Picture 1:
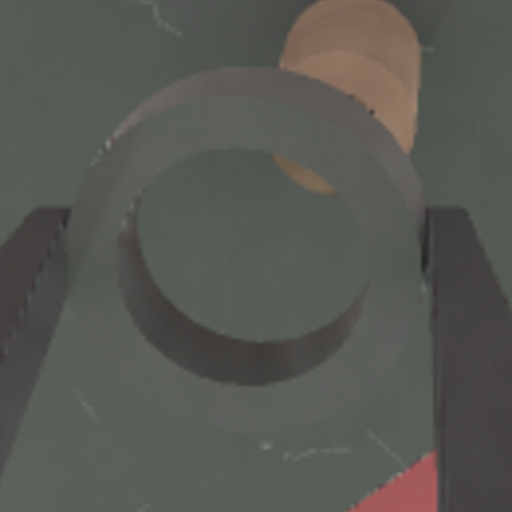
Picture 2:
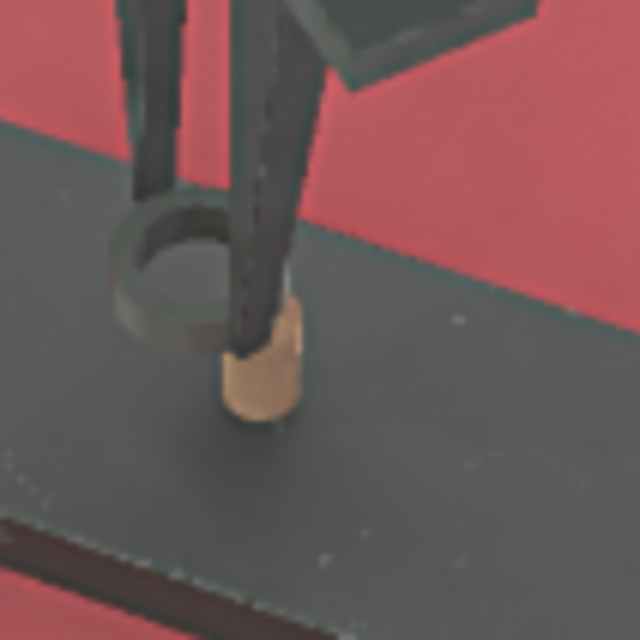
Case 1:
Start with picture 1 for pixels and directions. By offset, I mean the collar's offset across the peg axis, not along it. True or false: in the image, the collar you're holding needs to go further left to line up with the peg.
False

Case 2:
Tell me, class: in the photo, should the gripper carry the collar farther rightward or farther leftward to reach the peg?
It should carry it farther rightward.

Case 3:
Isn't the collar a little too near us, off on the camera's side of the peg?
No
